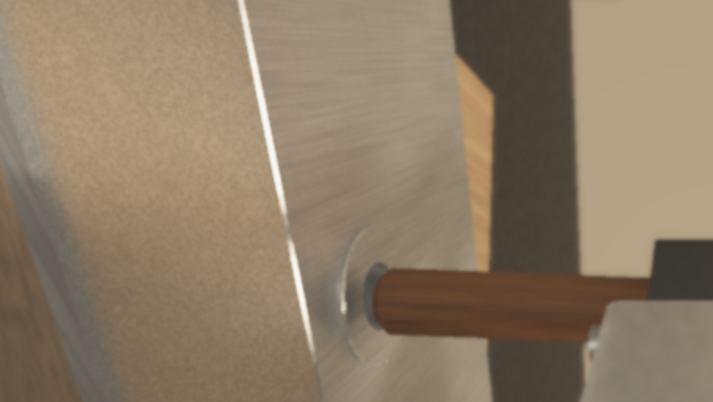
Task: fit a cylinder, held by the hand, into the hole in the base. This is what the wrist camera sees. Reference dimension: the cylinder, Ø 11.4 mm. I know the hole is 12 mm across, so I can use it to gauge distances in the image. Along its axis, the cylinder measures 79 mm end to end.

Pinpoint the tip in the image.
[382, 301]
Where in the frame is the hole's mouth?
[379, 296]
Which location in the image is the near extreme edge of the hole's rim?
[363, 295]
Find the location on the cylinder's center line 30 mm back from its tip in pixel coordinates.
[561, 307]
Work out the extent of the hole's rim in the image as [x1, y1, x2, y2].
[363, 261, 394, 330]
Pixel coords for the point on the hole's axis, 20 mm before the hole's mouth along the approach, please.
[494, 298]
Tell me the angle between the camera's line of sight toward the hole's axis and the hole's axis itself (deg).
65°
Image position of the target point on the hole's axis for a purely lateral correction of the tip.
[395, 296]
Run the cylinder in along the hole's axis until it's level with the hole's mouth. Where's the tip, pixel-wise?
[366, 300]
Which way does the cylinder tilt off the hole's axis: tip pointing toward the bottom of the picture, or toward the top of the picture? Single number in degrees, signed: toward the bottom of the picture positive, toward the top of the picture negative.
-1
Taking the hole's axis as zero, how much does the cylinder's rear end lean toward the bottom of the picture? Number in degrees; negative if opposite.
1
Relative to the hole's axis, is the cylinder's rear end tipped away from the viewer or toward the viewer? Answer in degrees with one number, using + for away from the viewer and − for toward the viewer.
1
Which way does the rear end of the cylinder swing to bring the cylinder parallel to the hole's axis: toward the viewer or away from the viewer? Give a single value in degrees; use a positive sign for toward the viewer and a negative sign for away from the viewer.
1
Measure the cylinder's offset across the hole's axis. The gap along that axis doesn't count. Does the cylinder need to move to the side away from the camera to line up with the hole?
Yes
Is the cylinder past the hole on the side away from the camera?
No
